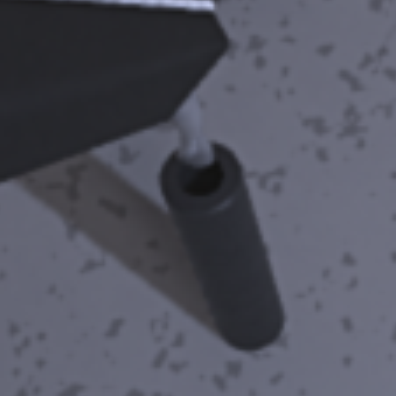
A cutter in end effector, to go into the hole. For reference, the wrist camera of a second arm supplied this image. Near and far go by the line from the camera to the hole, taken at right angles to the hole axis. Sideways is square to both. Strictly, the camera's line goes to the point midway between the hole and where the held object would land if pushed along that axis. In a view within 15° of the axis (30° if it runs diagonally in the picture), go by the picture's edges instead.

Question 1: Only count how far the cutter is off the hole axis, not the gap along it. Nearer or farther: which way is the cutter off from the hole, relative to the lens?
Farther
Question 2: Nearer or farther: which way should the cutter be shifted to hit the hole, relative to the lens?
Nearer
